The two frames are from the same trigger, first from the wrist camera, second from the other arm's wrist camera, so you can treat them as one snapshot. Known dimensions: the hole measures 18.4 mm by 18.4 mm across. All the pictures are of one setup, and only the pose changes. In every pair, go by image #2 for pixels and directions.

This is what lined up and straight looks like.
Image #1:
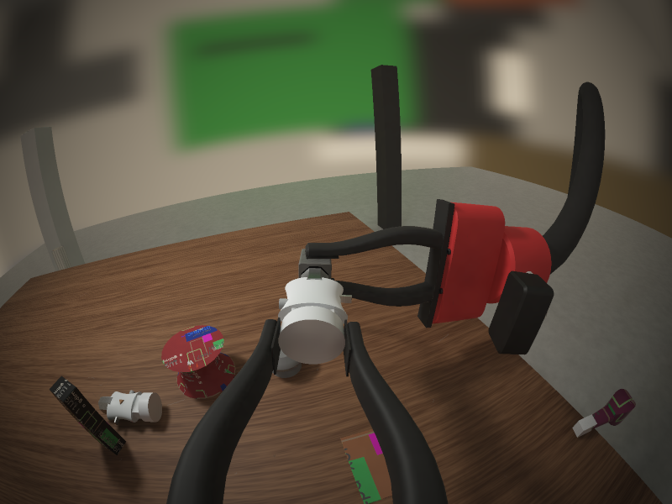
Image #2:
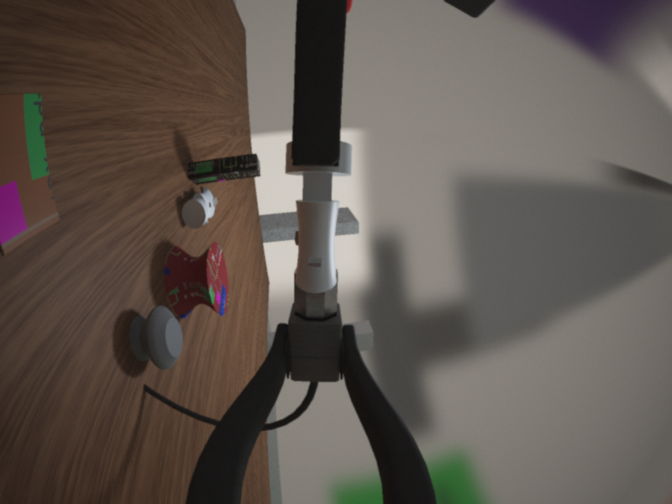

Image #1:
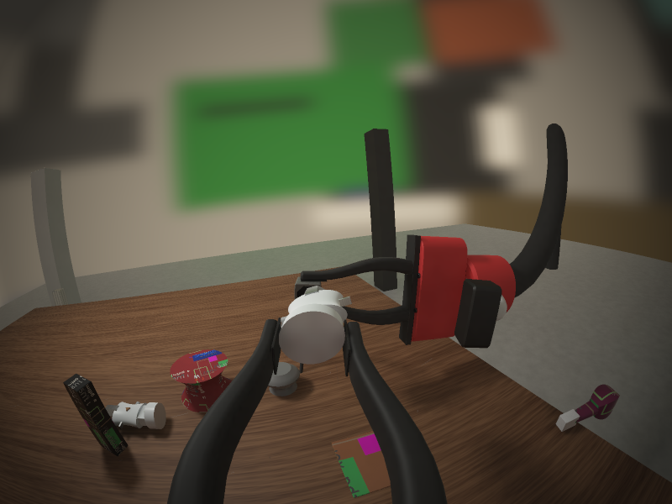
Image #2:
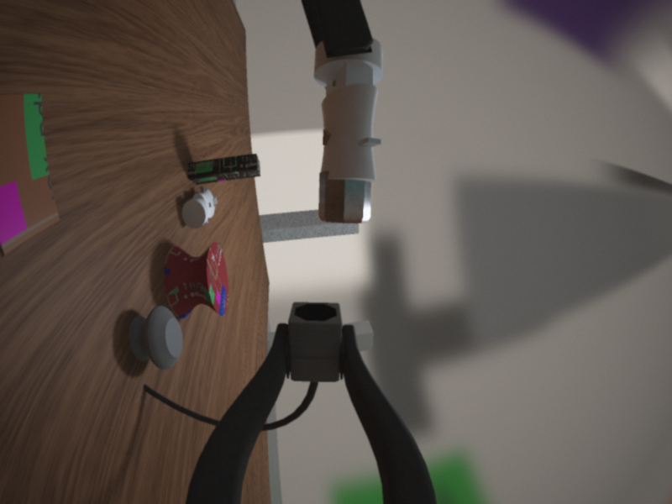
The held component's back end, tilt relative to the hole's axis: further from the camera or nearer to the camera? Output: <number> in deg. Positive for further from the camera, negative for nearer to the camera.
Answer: 1
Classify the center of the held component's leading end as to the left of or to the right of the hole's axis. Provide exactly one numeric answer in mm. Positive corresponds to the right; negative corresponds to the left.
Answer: 10.4
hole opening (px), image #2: (315, 311)
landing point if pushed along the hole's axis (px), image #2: (339, 319)

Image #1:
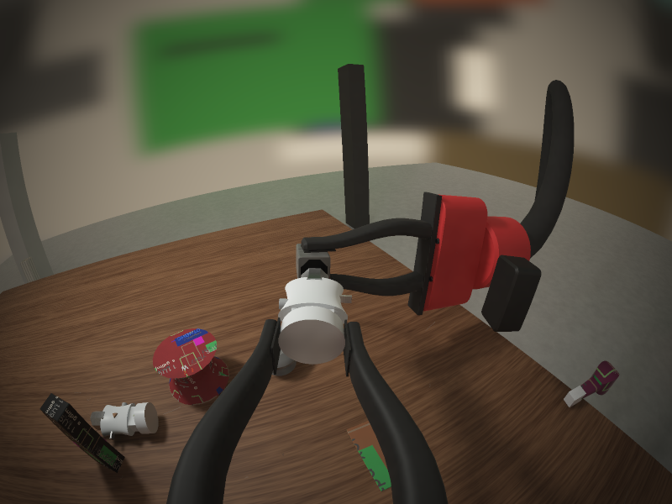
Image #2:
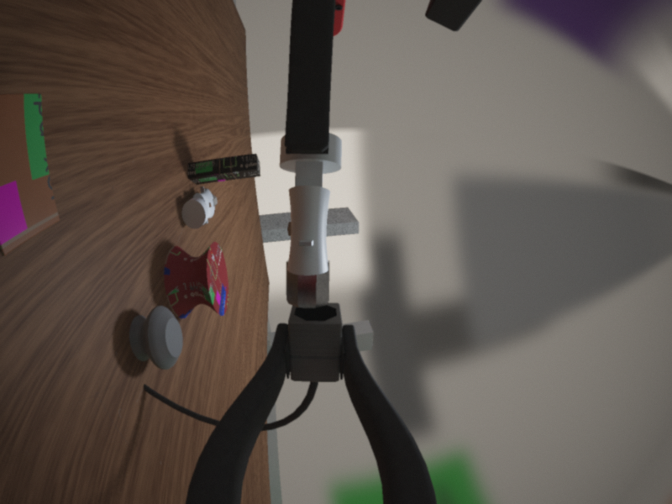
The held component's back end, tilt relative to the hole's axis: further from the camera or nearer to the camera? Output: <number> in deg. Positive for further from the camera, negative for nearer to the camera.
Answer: 7
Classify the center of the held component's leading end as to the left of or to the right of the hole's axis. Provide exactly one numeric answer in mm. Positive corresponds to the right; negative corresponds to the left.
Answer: -3.4
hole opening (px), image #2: (315, 311)
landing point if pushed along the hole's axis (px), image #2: (308, 311)

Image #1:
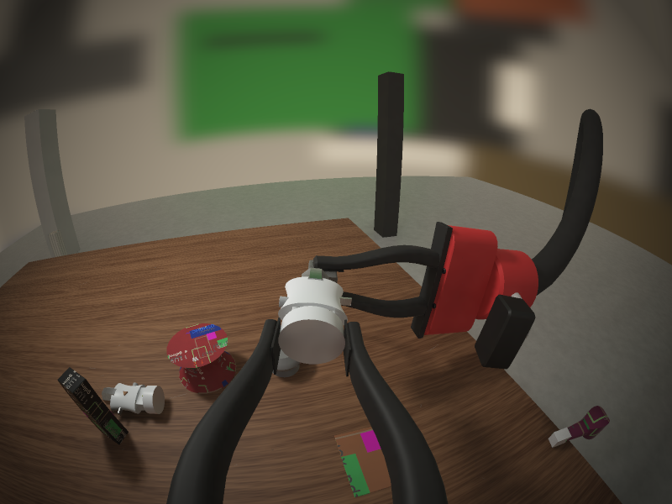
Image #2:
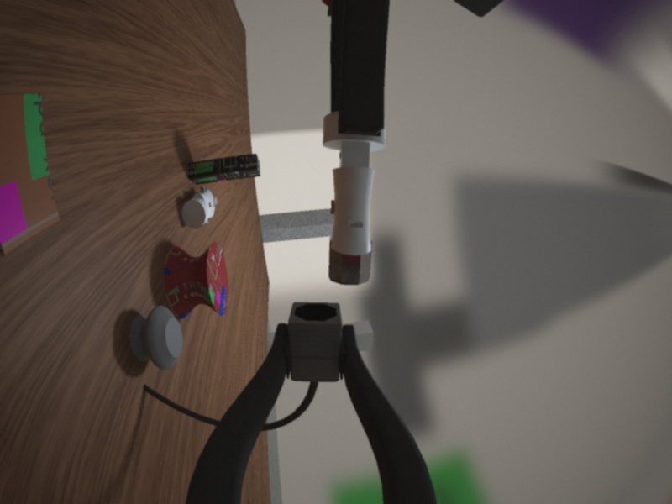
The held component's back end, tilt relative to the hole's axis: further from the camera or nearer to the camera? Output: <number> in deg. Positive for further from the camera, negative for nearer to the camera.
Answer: 0
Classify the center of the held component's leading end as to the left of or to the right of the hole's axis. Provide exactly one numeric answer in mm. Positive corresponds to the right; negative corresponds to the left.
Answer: 14.1
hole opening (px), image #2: (315, 311)
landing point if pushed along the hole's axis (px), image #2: (347, 306)
